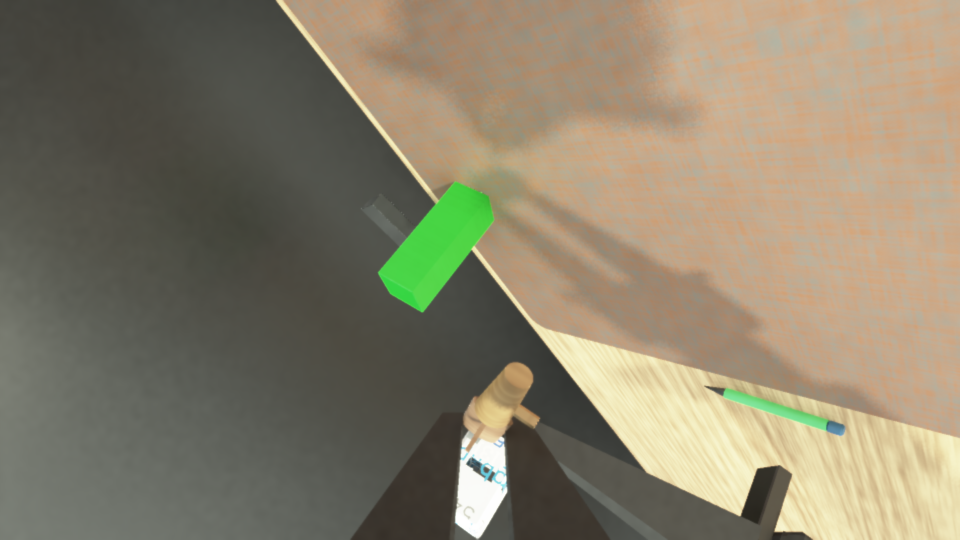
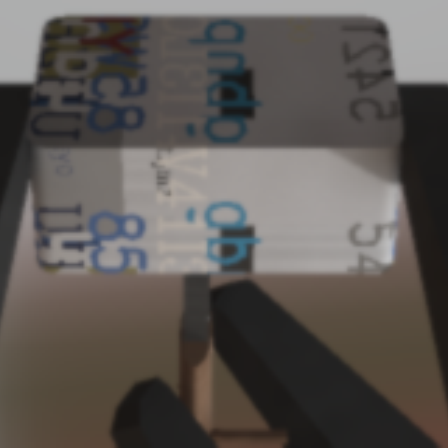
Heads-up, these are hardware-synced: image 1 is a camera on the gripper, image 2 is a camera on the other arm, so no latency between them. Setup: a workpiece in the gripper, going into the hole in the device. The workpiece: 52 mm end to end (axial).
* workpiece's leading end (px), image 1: (474, 436)
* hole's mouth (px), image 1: (473, 463)
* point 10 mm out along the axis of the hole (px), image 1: (473, 452)
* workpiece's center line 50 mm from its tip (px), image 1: (516, 378)
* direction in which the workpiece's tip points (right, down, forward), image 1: [-0.17, 0.47, 0.87]
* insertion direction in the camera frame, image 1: [0.01, 0.56, 0.83]
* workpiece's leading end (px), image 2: (197, 264)
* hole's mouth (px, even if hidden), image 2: (231, 193)
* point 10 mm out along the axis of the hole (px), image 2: (230, 268)
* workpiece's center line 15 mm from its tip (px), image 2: (195, 388)
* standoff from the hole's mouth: 11.6 mm
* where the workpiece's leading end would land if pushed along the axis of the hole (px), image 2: (196, 178)
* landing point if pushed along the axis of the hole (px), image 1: (474, 449)

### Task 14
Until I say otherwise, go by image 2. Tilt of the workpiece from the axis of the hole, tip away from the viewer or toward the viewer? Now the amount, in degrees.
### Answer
away, 11.3 degrees

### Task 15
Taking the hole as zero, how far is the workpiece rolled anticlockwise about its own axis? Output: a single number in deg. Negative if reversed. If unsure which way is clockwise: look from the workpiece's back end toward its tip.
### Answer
0.7

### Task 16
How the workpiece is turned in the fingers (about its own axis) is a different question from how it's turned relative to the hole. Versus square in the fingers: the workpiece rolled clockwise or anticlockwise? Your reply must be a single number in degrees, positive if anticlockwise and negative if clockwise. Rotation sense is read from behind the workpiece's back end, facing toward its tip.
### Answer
-31.4

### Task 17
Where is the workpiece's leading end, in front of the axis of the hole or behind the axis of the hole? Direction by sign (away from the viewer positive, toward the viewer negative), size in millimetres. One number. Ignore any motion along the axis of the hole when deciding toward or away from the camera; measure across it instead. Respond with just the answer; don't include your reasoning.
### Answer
2.0

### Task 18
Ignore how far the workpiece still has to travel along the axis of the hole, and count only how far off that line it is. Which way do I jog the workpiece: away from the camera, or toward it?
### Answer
toward
